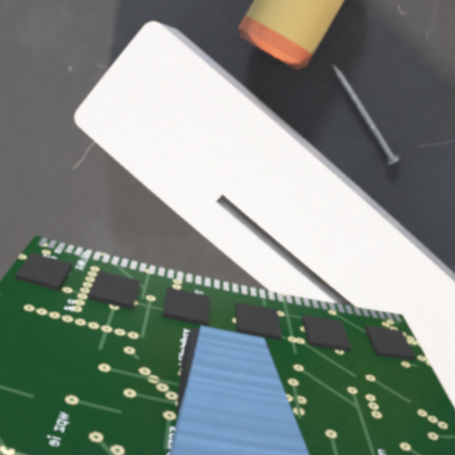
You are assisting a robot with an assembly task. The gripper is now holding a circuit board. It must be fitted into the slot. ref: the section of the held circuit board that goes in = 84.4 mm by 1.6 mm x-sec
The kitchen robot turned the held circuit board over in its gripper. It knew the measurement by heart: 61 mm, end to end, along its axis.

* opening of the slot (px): [332, 292]
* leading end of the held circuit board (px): [224, 284]
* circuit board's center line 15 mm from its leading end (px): [224, 320]
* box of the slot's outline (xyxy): [218, 195, 430, 373]
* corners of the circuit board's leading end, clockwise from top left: [44, 237], [394, 312], [392, 318], [43, 243]
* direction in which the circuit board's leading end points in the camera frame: [0.00, -0.21, 0.98]
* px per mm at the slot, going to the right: 3.5
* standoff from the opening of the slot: 37 mm
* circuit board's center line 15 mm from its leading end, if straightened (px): [216, 313]
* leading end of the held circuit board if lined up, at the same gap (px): [345, 356]
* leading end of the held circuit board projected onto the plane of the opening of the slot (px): [236, 234]

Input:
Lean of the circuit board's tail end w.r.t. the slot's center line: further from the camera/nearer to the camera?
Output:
further

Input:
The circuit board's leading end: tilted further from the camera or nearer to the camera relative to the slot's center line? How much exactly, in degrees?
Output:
nearer, 6°

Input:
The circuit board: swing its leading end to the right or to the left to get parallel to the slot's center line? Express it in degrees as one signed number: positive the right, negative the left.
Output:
6

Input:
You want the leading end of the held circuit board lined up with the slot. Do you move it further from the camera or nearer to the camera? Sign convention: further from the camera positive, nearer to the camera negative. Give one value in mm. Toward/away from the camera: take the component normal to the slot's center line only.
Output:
19

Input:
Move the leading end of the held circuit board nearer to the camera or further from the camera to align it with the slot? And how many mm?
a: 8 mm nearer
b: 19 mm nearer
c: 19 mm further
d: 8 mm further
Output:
c

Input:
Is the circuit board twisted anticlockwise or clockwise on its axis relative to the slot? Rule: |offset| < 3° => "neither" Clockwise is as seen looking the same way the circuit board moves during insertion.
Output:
anticlockwise

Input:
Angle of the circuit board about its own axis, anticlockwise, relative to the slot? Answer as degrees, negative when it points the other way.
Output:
26
